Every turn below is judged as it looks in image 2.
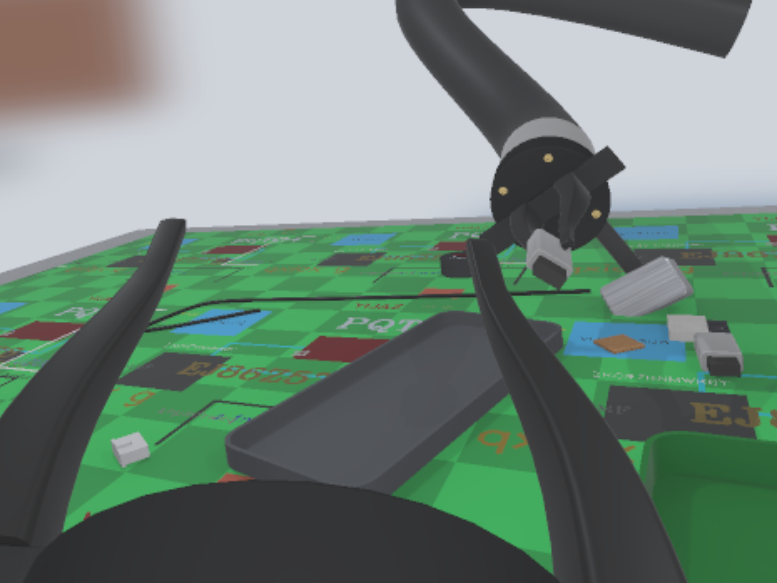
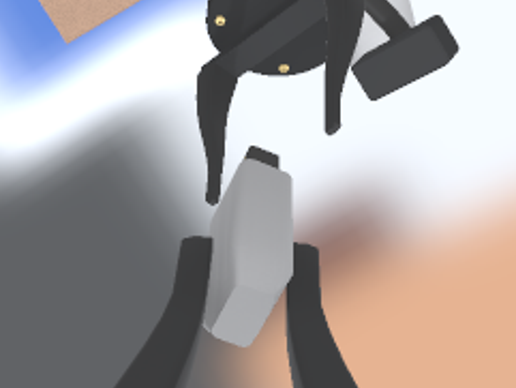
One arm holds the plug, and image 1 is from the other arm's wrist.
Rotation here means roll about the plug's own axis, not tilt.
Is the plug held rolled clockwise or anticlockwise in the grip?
clockwise
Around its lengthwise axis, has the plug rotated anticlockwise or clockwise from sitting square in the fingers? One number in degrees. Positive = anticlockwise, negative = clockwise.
-20
